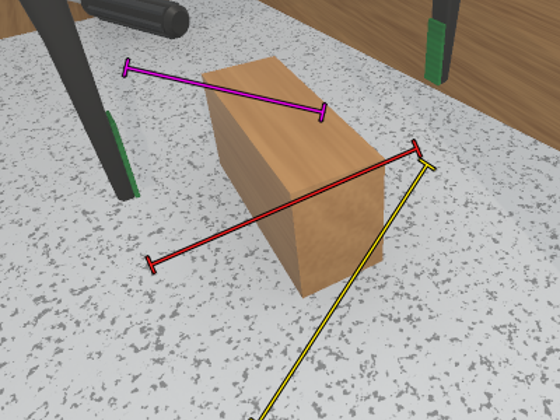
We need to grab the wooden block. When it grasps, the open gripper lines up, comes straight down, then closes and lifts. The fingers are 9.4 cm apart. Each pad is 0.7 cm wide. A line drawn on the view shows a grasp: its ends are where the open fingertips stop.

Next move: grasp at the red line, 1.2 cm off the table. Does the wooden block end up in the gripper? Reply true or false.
true
